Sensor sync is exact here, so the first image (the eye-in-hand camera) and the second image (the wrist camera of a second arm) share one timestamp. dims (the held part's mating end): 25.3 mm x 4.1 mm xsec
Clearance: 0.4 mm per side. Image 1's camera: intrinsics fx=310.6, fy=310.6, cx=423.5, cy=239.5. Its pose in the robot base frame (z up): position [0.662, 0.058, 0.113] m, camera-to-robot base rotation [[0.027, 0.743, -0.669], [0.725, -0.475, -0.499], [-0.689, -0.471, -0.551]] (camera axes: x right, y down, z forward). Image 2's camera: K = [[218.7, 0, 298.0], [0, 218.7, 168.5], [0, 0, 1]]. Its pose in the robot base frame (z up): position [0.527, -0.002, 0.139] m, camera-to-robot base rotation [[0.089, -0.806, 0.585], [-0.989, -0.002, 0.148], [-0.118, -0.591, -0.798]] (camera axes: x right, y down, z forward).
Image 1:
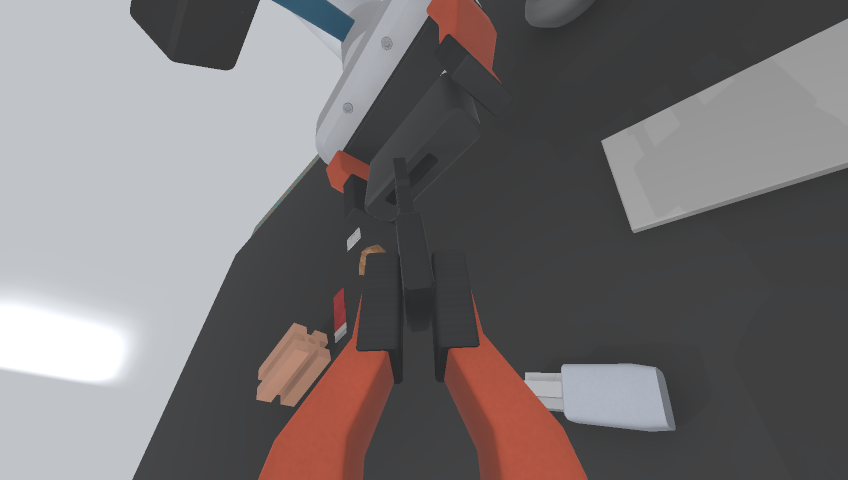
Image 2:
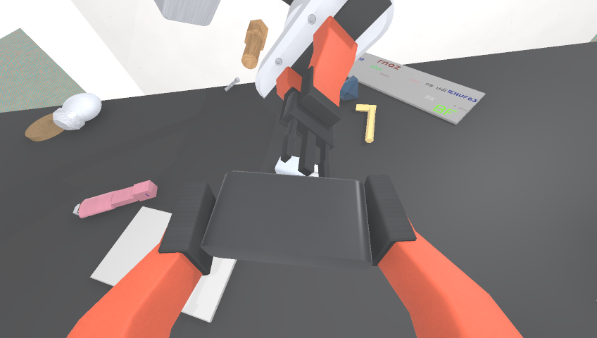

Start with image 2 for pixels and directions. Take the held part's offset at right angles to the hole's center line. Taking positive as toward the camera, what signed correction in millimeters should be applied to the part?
-3 mm
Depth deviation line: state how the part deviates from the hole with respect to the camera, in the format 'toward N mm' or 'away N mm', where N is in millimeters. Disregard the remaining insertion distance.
toward 3 mm
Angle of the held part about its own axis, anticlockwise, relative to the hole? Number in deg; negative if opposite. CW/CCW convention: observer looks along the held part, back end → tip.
+39
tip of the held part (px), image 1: [400, 184]
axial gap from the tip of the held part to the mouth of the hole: 3 mm
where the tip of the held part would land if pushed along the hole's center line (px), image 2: [305, 178]
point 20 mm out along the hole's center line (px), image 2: [305, 146]
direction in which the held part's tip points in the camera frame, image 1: [-0.15, -0.80, 0.58]
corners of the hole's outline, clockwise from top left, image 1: [428, 152], [439, 159], [394, 205], [383, 199]
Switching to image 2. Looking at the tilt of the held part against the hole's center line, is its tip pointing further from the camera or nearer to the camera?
nearer
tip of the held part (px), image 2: [305, 172]
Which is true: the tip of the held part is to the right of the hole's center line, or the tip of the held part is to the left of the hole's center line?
right
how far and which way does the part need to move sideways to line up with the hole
1 mm left
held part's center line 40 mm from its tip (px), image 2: [311, 117]
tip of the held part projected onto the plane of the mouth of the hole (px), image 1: [400, 178]
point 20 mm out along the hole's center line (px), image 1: [410, 220]
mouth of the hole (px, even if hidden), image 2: [302, 183]
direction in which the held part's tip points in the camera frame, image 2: [-0.09, 0.70, -0.71]
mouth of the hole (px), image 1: [410, 181]
